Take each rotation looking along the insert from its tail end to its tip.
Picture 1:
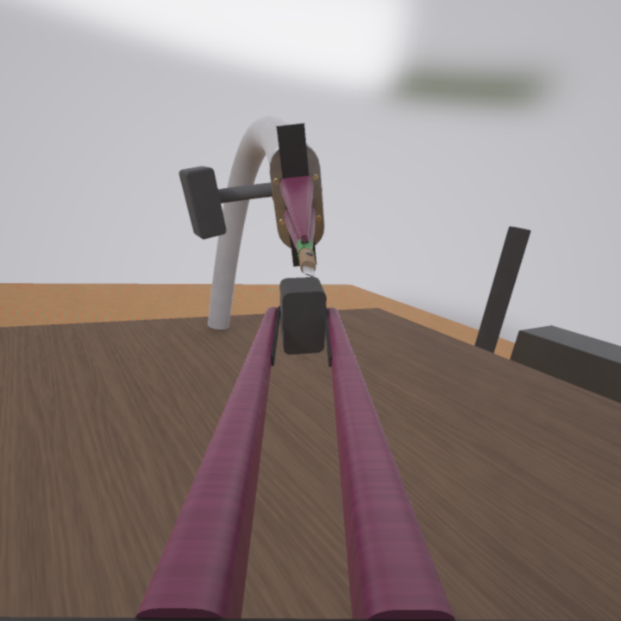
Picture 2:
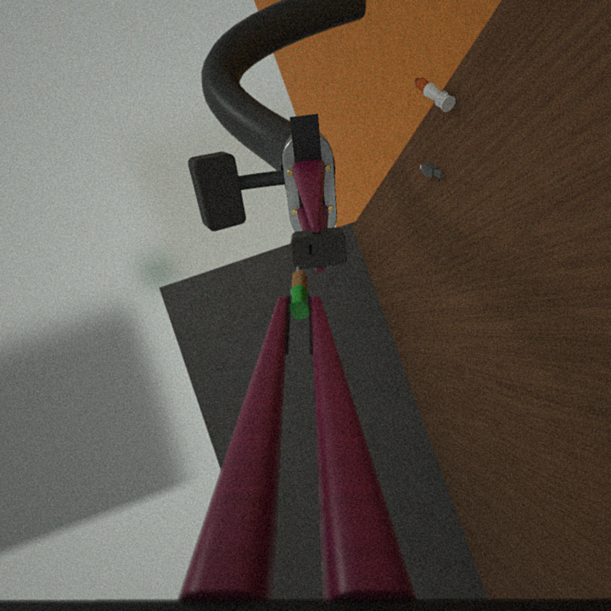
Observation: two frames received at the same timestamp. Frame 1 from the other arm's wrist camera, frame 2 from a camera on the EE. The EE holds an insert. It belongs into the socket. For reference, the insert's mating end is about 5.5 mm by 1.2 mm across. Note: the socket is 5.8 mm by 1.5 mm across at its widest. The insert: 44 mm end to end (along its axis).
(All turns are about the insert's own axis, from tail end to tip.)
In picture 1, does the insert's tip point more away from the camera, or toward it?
toward
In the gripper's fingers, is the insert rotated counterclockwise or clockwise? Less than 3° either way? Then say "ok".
counterclockwise
